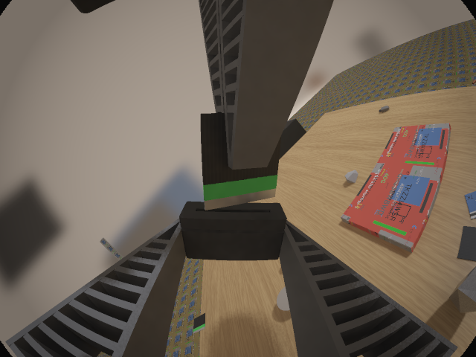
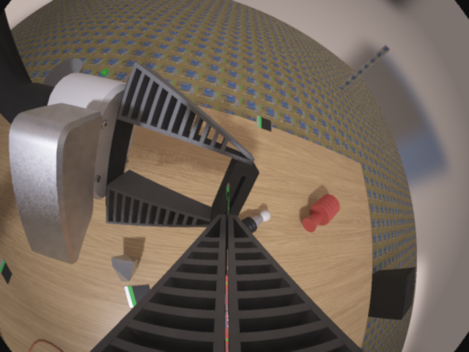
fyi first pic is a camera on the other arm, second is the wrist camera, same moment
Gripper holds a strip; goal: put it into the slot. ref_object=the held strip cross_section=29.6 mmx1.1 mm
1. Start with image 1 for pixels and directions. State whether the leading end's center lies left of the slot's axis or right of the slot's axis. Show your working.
Leading end at (242, 202), slot at (233, 210)
Gap along the axis ≈ 4.7 mm
Pushed straight in, it lands at (241, 213)
Its miss has a component of 8.8 px right
Scale that way ≈ 2.47 px/mm
Offset = 8.8 / 2.47 = 3.6 mm
Answer: right
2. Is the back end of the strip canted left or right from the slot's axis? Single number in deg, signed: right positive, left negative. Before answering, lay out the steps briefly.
Leading end at (242, 202)
10 mm back along its center line: (243, 179)
If it were straight, that would be at (243, 178)
The difference has a component of 0.0 px left
At about 2.73 px/mm, that's 0.0 / 2.73 = 0.0 mm
Its back end leans asin(0.0 / 10) = 0° that way
Answer: 0
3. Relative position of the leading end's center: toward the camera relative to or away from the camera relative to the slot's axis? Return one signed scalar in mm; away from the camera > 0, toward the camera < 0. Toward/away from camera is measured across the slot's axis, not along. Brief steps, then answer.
Image 1: leading end at (242, 202), slot at (233, 210)
Image 2: leading end at (227, 208), slot at (233, 200)
Let g be the gap along the axis, d the offset away from image 1's camera, and s the offset to the right in image 1
s ≈ 3.5 mm
In image 1 it looks 3.0 mm out along the axis: 0.86 g + 0.51 d - 0.01 s = 3.0
In image 2 it looks -3.4 mm across the axis (right is positive): 0.87 d - 0.5 s = -3.4
Solving: g = 4.7 mm, d = -1.9 mm
Answer: -1.9
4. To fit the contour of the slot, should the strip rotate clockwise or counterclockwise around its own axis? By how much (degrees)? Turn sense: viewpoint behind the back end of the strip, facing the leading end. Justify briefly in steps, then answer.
Across its leading end, its midline runs from (205, 209) to (274, 196)
Matched to the slot, that would run from (204, 202) to (278, 202)
So it's rolled about 21° counterclockwise
Answer: clockwise, 21 deg
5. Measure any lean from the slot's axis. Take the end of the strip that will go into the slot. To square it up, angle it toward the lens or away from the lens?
Toward the lens
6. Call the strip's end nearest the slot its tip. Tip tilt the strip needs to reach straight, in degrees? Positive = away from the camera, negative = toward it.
-3°
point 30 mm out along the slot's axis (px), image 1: (234, 136)
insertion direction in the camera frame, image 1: [-0.02, 0.94, 0.35]
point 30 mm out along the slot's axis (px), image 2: (236, 234)
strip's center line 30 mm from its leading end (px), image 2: (226, 245)
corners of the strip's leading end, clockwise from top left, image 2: (227, 183), (229, 183), (228, 229), (226, 229)
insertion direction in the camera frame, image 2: [-0.05, -0.35, 0.93]
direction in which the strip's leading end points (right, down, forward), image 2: [-0.01, -0.33, 0.94]
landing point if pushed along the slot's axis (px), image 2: (227, 204)
